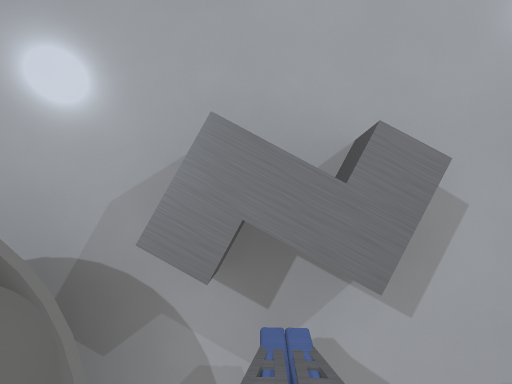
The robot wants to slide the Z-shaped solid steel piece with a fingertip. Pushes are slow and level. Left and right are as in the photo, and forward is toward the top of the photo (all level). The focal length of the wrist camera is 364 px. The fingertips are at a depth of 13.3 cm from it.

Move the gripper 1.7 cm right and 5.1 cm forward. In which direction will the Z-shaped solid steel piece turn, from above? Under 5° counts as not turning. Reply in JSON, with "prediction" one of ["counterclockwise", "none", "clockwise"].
{"prediction": "counterclockwise"}

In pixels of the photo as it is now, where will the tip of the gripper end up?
(329, 204)

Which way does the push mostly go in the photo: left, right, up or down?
up
